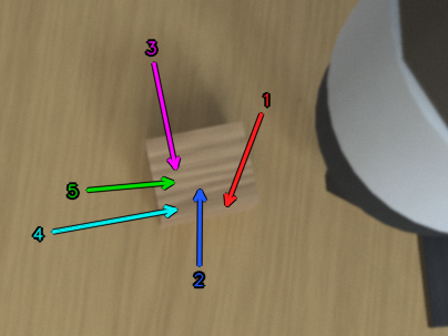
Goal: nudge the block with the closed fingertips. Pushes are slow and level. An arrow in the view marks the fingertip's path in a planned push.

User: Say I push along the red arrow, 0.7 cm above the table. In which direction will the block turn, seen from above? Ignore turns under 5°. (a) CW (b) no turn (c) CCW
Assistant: a

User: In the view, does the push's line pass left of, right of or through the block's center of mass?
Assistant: Right of it

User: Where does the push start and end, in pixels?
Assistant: From (261, 114) to (227, 204)
